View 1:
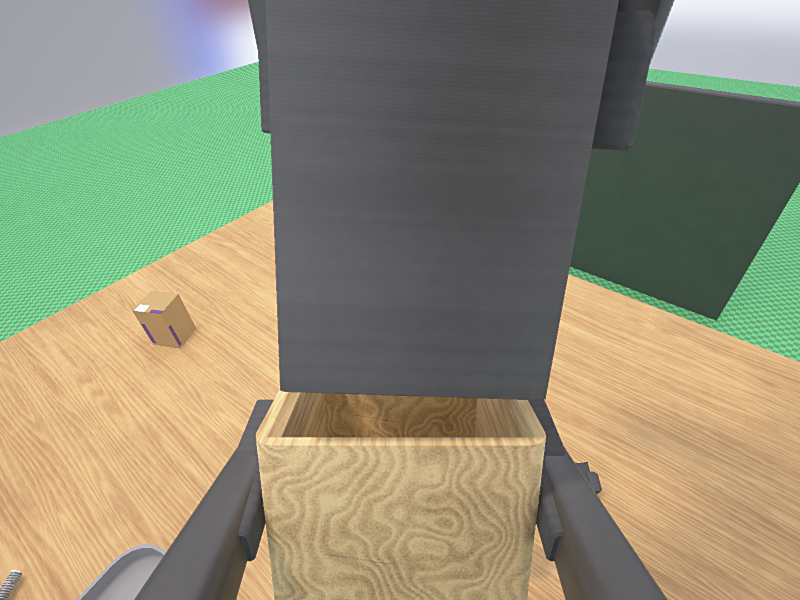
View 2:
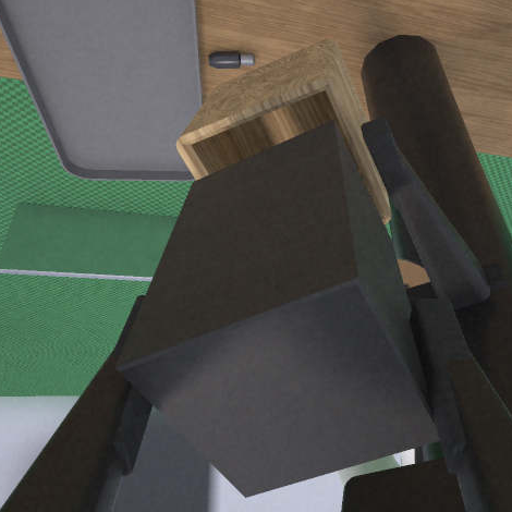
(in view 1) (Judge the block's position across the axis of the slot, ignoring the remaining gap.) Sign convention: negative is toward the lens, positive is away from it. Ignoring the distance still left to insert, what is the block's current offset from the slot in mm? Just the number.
-5.9

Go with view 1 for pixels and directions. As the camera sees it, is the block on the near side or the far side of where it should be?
the near side

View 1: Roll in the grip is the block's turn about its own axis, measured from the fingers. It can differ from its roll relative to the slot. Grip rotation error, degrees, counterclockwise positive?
+27.1°

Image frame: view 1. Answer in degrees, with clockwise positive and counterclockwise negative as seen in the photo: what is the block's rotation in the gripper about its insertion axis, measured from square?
-27.1°

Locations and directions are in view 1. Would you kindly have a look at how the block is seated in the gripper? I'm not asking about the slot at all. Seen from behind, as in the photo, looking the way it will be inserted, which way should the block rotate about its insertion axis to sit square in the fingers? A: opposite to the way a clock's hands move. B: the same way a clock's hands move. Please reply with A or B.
B

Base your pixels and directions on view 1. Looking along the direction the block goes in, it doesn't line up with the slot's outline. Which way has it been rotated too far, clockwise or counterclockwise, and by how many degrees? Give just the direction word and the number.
counterclockwise 1.7

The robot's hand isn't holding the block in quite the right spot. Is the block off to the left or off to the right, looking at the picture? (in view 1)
It's off to the right.

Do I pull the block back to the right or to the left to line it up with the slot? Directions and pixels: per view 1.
left

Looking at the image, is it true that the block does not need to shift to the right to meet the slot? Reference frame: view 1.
Yes

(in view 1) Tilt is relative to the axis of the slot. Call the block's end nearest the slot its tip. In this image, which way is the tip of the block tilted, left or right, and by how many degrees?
Left, 3.1 degrees

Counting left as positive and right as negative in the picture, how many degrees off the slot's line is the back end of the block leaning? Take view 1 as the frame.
-3.1°
